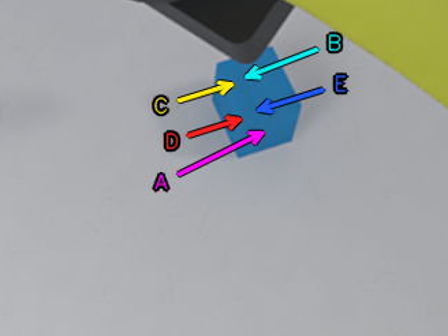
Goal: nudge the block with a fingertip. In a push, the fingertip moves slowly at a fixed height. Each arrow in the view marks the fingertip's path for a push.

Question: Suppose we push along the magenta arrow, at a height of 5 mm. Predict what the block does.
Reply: It slides, and turns counterclockwise by about 35° (seen from above).
